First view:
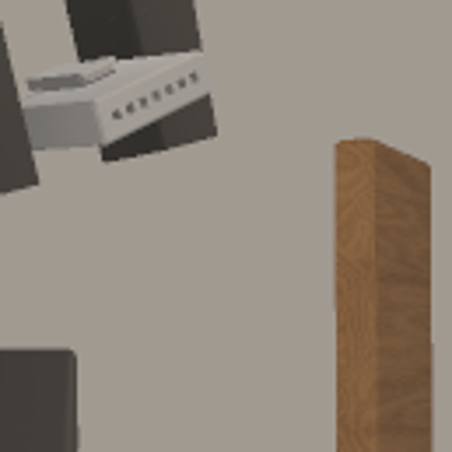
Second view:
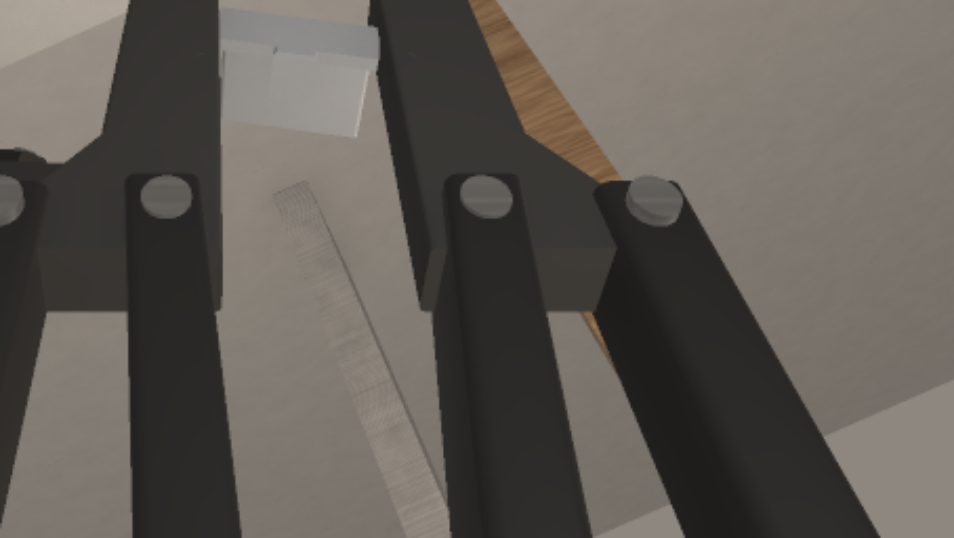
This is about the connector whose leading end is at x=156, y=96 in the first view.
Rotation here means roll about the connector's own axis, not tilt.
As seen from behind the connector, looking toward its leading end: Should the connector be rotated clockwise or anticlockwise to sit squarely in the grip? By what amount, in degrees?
anticlockwise, 9 degrees
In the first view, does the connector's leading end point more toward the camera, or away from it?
toward
